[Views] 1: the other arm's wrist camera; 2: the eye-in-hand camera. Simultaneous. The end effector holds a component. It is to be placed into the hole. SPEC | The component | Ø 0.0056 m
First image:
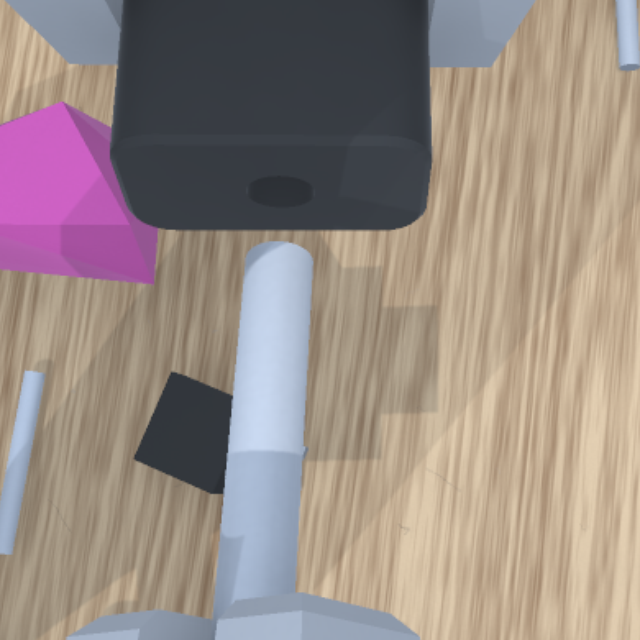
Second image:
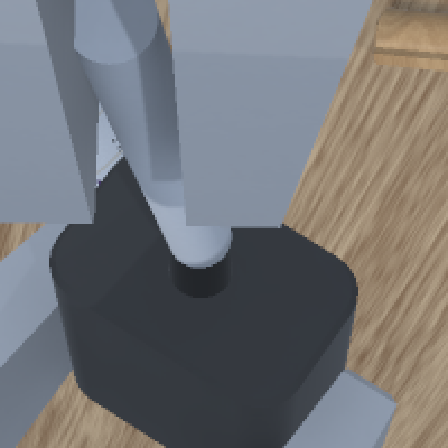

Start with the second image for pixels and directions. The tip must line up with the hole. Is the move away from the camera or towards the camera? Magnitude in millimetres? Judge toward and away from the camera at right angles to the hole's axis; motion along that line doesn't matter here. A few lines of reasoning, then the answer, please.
The second image: tip at (199, 236), hole at (200, 268)
The first image: tip at (279, 261), hole at (280, 192)
Let g be the gap along the axis, d the offset away from the second image's camera, and s the offset to the right in the second image
s ≈ 0.0 mm
In the second image it looks 2.8 mm out along the axis: 0.42 g + 0.91 d = 2.8
In the first image it looks 5.8 mm out along the axis: 0.89 g + 0.35 d + 0.29 s = 5.8
Solving: g = 6.5 mm, d = 0.1 mm
Answer: 0.1 mm towards

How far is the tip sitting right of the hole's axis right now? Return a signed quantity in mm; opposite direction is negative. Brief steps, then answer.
Tip at (199, 236), hole at (200, 268)
Gap along the axis ≈ 6.4 mm
Pushed straight in, it lands at (200, 267)
Its miss has a component of 0.0 px left
Scale that way ≈ 10.93 px/mm
Offset = 0.0 / 10.93 = 0.0 mm
Answer: 0.0

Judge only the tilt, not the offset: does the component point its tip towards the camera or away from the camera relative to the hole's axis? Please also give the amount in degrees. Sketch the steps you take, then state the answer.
If it were straight, the component would be seen about 26° from end-on
It's seen about 16° from end-on
Its back end leans 26 - 16 = 10° towards the camera, so its tip points away from the camera
Answer: 10° away

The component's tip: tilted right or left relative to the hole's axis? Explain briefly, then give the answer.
Tip at (199, 236)
30 mm back along its center line: (154, 125)
If it were straight, that would be at (193, 53)
The difference has a component of 41.4 px left
At about 14.06 px/mm, that's 41.4 / 14.06 = 2.9 mm
Its back end leans asin(2.9 / 30) = 6° that way, so its tip points right
Answer: Right
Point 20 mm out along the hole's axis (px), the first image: (274, 417)
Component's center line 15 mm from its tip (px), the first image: (267, 419)
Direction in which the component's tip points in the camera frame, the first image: [0.01, -0.81, 0.58]
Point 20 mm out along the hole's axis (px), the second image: (197, 163)
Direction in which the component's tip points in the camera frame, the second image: [0.03, 0.10, 0.99]
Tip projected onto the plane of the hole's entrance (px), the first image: (281, 192)
